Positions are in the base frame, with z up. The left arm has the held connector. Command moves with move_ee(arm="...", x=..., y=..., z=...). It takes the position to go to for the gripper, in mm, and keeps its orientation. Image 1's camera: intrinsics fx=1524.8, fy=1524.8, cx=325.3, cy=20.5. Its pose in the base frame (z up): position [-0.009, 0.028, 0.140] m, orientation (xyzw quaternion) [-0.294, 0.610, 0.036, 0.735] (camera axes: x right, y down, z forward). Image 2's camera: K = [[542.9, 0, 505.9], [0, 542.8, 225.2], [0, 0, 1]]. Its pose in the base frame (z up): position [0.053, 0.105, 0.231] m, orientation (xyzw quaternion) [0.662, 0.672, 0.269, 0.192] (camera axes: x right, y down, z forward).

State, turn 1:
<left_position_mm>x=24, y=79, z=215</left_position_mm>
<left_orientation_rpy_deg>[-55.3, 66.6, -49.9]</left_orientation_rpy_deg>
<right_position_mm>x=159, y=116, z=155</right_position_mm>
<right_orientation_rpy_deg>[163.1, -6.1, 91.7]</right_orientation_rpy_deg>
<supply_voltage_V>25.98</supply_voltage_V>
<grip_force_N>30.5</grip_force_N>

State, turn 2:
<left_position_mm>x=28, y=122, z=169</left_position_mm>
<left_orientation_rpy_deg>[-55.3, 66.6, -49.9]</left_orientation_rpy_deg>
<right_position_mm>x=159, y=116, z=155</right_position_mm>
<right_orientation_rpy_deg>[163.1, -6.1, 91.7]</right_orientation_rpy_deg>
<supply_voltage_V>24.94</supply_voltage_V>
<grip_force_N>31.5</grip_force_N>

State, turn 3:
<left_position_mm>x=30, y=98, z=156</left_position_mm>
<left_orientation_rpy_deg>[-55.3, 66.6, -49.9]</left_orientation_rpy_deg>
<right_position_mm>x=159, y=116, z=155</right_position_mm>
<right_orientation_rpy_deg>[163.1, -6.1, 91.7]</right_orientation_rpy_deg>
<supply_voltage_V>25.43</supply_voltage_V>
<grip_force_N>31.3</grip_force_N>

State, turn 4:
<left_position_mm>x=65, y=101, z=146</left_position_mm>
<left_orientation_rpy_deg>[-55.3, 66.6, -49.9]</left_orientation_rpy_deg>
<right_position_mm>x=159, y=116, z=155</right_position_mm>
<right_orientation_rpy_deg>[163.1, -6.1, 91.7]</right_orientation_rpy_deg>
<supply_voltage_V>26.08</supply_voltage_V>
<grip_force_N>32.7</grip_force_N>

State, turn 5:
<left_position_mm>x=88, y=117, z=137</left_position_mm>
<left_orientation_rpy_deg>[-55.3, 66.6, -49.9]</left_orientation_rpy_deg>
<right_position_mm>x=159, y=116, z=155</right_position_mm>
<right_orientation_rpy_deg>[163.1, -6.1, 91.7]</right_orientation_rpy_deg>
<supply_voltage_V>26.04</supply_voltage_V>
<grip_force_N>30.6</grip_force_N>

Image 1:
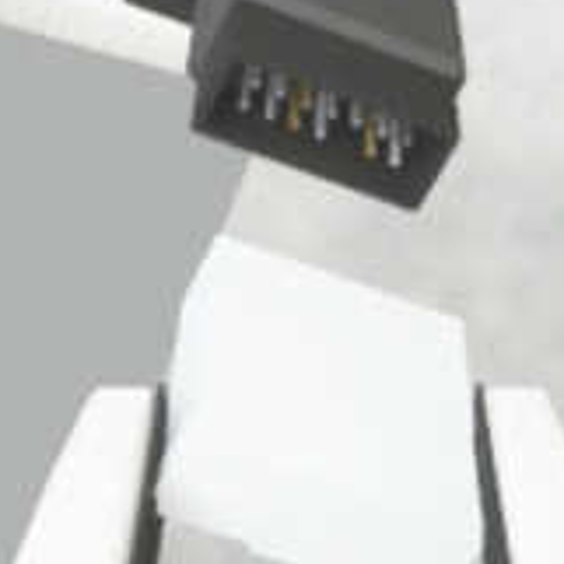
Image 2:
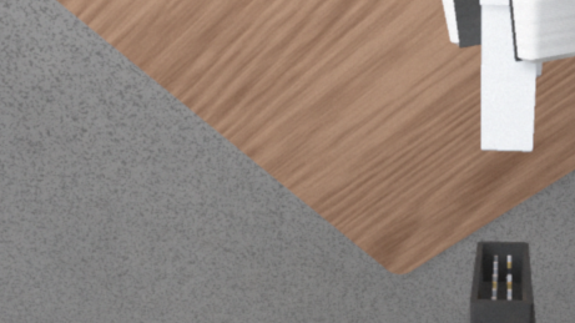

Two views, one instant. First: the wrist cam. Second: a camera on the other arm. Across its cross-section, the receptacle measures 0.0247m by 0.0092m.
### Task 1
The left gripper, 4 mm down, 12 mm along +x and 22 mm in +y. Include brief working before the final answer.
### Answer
Now at x=88, y=117, z=137
Move by x=12, y=22, z=-4
x: 88 + 12 = 100
y: 117 + 22 = 139
z: 137 - 4 = 133
Final answer: move_ee(arm="left", x=100, y=139, z=133)
